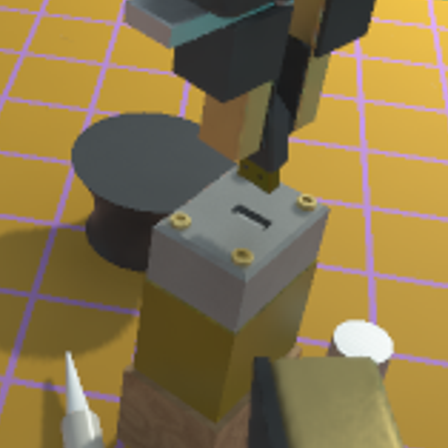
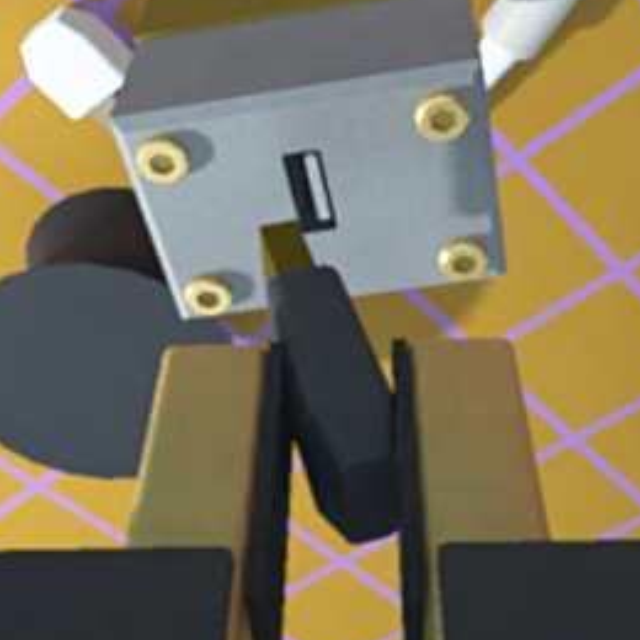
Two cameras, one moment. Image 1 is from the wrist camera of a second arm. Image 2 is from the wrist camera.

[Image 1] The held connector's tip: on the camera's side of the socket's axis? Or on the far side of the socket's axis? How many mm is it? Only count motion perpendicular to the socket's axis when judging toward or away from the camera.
far side, 4.0 mm
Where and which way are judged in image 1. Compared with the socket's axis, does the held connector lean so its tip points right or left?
right
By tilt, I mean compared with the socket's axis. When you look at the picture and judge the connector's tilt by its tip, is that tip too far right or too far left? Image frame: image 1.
The tip is too far right.
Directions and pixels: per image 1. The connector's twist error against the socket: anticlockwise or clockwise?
The twist error is clockwise.
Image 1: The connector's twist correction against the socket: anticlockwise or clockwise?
The twist correction is anticlockwise.
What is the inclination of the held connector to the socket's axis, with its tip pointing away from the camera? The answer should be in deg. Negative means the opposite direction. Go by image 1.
+14
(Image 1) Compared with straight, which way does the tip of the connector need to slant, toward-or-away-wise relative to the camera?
Toward the camera
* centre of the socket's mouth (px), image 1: (251, 216)
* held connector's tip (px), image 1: (258, 180)
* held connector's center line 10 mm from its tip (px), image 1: (258, 157)
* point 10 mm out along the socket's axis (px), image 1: (257, 190)
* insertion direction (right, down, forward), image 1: [-0.05, 0.76, 0.65]
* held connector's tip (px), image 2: (281, 263)
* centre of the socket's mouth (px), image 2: (310, 193)
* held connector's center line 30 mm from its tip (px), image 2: (351, 450)
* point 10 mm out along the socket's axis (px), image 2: (307, 242)
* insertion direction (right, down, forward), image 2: [0.01, -0.58, 0.82]
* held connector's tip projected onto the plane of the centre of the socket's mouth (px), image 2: (286, 209)
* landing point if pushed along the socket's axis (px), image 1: (252, 208)
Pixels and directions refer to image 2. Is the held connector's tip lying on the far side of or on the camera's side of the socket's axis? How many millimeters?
far side, 2.8 mm
